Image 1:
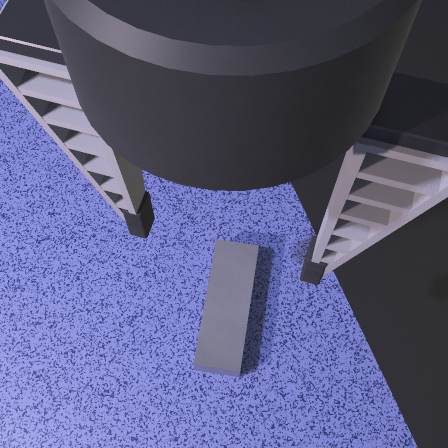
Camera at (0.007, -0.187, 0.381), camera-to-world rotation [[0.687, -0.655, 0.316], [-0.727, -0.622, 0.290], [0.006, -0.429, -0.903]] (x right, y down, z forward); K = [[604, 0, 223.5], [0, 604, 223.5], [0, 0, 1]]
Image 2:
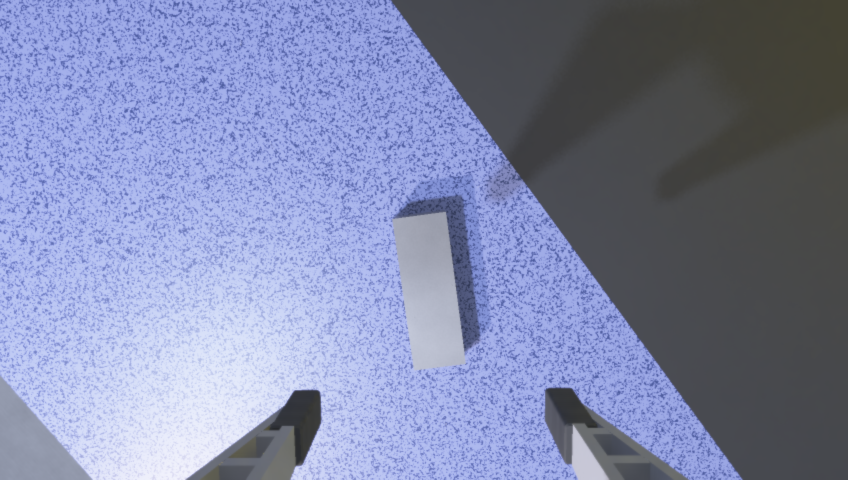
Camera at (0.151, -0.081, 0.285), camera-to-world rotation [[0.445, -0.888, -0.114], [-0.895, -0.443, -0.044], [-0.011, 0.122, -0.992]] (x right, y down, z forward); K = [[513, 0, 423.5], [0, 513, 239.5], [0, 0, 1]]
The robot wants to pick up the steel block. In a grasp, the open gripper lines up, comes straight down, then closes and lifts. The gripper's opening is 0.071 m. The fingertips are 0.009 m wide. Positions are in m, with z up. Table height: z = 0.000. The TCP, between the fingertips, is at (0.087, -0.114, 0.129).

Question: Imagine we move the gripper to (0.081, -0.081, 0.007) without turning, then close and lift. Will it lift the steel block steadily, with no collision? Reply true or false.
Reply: false
